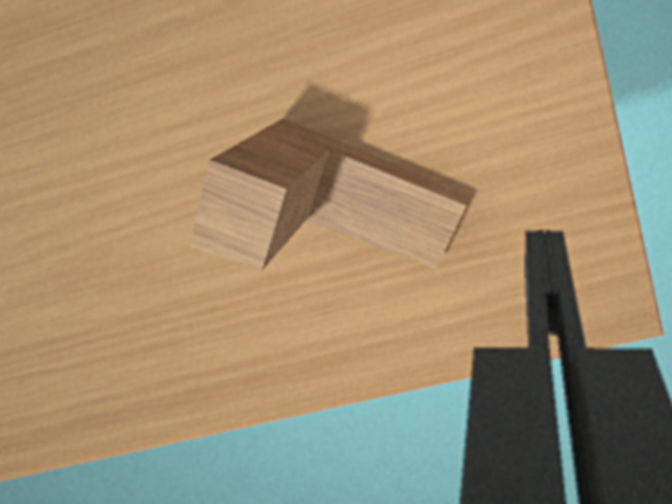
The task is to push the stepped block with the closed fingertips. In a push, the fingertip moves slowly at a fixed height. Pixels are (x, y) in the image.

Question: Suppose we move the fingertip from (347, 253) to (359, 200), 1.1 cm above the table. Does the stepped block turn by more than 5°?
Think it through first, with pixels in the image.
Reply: In the image, it goes mostly up.
The center of mass is at (318, 195). Projected to the push's height, it's at (327, 185).
The push's line passes right of the center of mass.
Pushing up, right of the center of mass, turns it counterclockwise.
Answer: Yes.
